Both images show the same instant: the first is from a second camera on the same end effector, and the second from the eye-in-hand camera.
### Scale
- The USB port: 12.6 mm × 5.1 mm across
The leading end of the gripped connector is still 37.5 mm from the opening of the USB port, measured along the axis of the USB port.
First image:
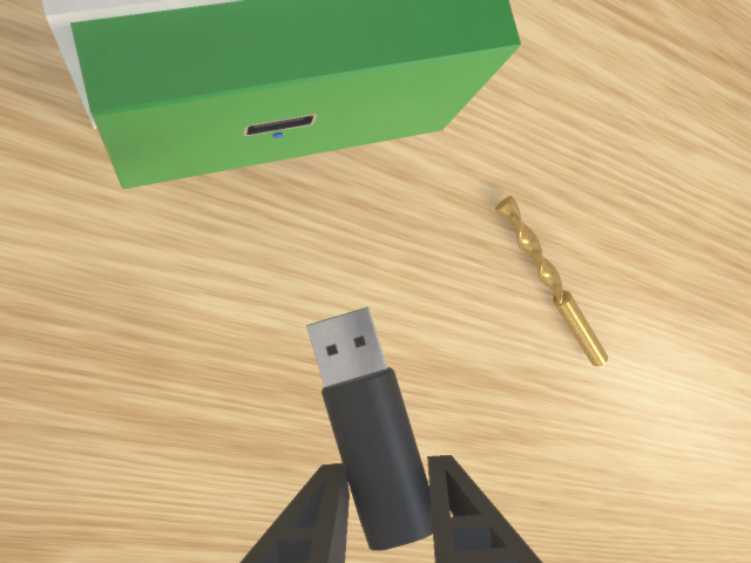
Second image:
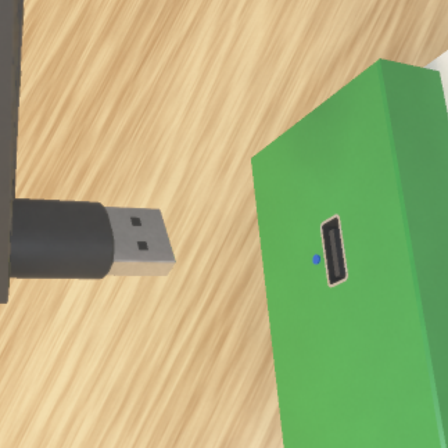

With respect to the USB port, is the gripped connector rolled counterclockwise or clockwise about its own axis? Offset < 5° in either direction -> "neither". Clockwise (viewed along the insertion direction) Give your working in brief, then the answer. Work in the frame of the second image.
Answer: Across its leading end, its midline runs from [156, 215] to [172, 269]
Matched to the USB port, that would run from [160, 210] to [168, 274]
So it's rolled about 17° counterclockwise
So: counterclockwise
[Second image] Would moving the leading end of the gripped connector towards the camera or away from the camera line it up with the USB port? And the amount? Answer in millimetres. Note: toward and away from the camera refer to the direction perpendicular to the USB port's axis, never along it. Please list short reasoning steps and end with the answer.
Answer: The second image: leading end at [164, 242], USB port at [333, 250]
The first image: leading end at [337, 315], USB port at [280, 125]
Let g be the gap along the axis, d the offset away from the second image's camera, and s the offset downward in the second image
s ≈ 1.7 mm
In the second image it looks 29.3 mm out along the axis: 0.79 g + 0.61 d = 29.3
In the first image it looks 1.8 mm across the axis (right is positive): -0.54 d + 0.84 s = 1.8
Solving: g = 37.6 mm, d = -0.7 mm
So: away, 0.7 mm
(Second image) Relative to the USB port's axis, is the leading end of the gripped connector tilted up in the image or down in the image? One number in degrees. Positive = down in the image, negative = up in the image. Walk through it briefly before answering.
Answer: Leading end at [164, 242]
20 mm back along its center line: [58, 239]
If it were straight, that would be at [59, 231]
The difference has a component of 7.8 px down in the image
At about 5.88 px/mm, that's 7.8 / 5.88 = 1.3 mm
Its rear end leans asin(1.3 / 20) = 4° that way, so its leading end points up in the image
So: -4
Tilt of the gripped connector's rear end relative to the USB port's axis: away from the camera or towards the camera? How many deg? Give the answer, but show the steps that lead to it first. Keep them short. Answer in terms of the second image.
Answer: Leading end at [164, 242]
20 mm back along its center line: [58, 239]
If it were straight, that would be at [59, 231]
The difference has a component of 0.6 px away from the camera
At about 2.0 px/mm, that's 0.6 / 2.0 = 0.3 mm
Its rear end leans asin(0.3 / 20) = 1° that way, so its leading end points towards the camera
So: away, 1°
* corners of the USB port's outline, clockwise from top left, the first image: [247, 126], [314, 114], [310, 124], [246, 135]
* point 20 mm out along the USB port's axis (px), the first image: [305, 226]
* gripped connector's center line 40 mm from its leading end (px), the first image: [400, 524]
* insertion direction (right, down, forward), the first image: [-0.25, -0.97, 0.08]
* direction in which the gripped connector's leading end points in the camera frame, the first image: [-0.29, -0.96, 0.03]
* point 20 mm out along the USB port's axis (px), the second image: [246, 241]
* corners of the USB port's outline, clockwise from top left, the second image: [321, 225], [337, 216], [346, 277], [330, 285]
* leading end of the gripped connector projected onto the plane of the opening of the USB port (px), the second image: [335, 259]
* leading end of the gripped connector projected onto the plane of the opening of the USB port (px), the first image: [289, 123]
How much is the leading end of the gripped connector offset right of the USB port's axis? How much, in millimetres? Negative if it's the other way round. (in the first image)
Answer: 1.8
